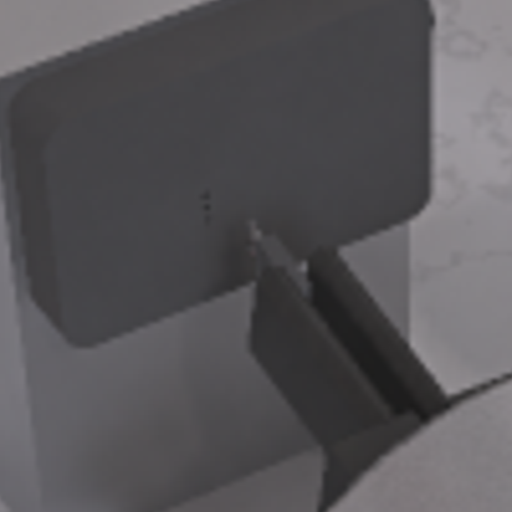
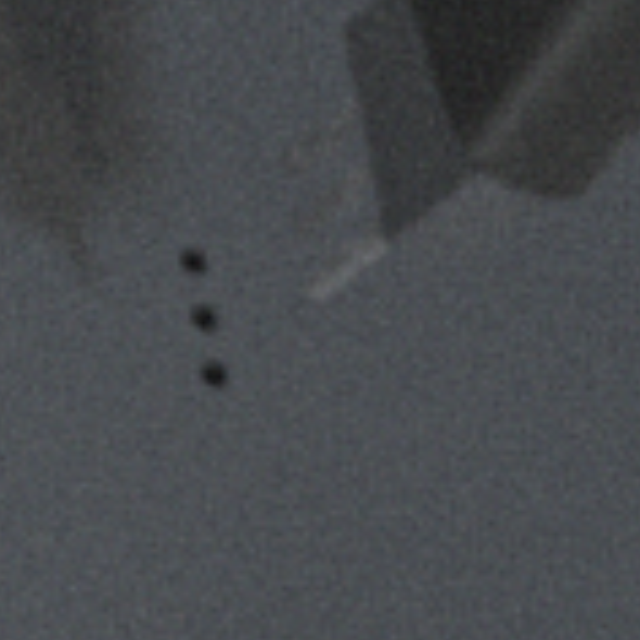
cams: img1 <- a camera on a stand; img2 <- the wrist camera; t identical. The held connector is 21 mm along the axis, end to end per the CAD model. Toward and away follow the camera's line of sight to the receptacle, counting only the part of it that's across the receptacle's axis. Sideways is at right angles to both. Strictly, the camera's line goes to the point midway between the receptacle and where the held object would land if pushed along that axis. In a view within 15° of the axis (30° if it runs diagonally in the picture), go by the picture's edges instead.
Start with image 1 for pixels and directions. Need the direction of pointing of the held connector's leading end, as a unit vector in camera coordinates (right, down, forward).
[-0.44, -0.72, 0.54]

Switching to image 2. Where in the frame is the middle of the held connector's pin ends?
[304, 225]

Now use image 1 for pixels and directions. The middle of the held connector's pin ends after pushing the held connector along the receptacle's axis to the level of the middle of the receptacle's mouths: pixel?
[215, 197]

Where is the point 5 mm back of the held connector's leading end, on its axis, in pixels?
[261, 251]

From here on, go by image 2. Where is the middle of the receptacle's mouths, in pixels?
[204, 314]

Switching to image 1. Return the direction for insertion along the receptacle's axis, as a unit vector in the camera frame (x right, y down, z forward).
[-0.53, -0.67, 0.52]

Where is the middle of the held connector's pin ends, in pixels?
[249, 234]

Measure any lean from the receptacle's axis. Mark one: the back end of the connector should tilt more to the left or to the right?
right

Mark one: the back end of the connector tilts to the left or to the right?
left

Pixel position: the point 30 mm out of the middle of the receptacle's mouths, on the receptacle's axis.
[296, 305]

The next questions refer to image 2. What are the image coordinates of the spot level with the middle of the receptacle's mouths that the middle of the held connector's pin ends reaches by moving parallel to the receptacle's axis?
[174, 349]

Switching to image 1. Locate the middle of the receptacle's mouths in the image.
[206, 208]

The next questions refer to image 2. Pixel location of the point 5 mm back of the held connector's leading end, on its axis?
[379, 163]
